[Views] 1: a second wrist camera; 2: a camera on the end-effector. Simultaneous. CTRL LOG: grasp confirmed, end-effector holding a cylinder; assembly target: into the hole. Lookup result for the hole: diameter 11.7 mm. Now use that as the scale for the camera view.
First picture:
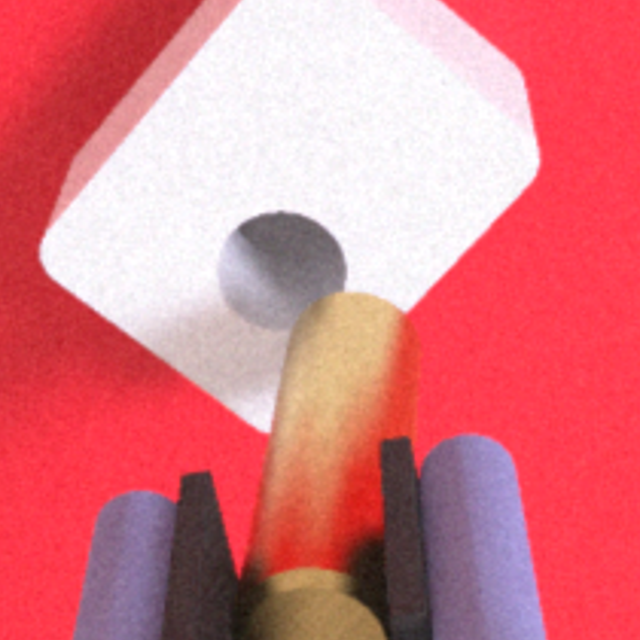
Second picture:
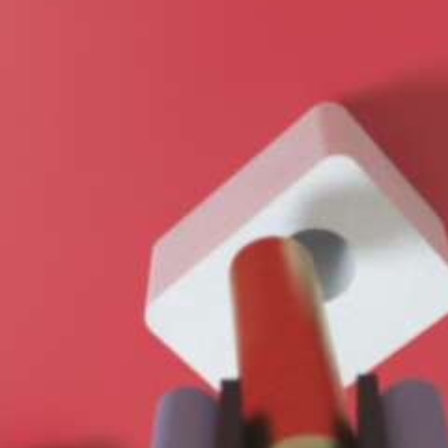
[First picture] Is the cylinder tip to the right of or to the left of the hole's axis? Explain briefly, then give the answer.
Tip at (354, 347), hole at (281, 272)
Gap along the axis ≈ 9.1 mm
Pushed straight in, it lands at (355, 303)
Its miss has a component of 75.8 px to the right
Scale that way ≈ 11.18 px/mm
Offset = 75.8 / 11.18 = 6.8 mm
Answer: Right

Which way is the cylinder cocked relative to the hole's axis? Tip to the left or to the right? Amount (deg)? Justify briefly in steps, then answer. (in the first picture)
Tip at (354, 347)
30 mm back along its center line: (329, 530)
If it were straight, that would be at (351, 528)
The difference has a component of 21.5 px to the left
At about 13.8 px/mm, that's 21.5 / 13.8 = 1.6 mm
Its tail end leans asin(1.6 / 30) = 3° that way, so its tip points to the right
Answer: Right, 3 deg

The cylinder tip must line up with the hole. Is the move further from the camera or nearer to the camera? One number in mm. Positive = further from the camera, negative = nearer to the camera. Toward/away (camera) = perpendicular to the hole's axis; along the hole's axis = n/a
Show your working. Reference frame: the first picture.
The first picture: tip at (354, 347), hole at (281, 272)
The second picture: tip at (271, 273), hole at (314, 267)
Let g be the gap along the axis, d the offset away from the first picture's camera, and s the offset to the right in the first picture
s ≈ 6.8 mm
In the first picture it looks 5.8 mm out along the axis: 0.4 g + 0.91 d - 0.04 s = 5.8
In the second picture it looks 0.1 mm out along the axis: 0.46 g - 0.84 d - 0.29 s = 0.1
Solving: g = 9.3 mm, d = 2.6 mm
Answer: -2.6
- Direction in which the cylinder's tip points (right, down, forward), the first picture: [0.08, -0.48, 0.88]
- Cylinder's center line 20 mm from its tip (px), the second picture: (285, 354)
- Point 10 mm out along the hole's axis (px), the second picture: (318, 302)
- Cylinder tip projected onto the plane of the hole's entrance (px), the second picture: (269, 241)

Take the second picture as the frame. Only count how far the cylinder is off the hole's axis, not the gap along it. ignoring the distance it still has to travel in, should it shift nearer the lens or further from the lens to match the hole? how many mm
further from the lens, 4.5 mm
